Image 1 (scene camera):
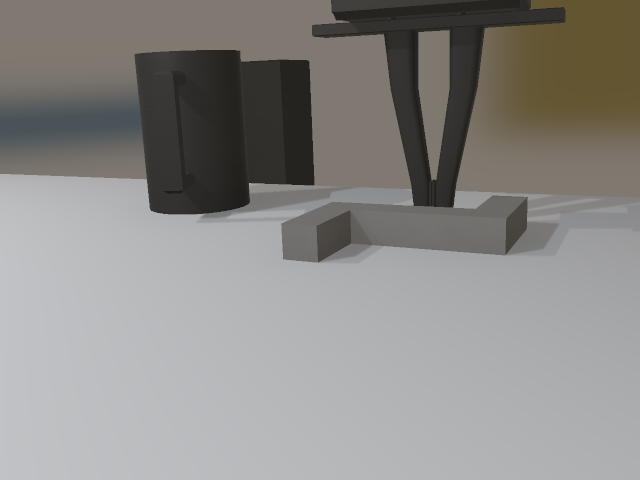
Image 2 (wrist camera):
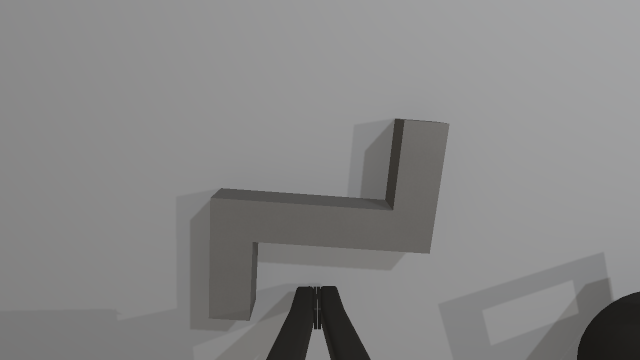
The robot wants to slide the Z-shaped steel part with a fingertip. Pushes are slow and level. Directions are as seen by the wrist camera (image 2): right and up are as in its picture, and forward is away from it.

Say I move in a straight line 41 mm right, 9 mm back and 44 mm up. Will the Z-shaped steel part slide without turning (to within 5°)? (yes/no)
no

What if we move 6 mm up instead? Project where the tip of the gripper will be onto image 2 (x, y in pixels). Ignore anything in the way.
(316, 283)
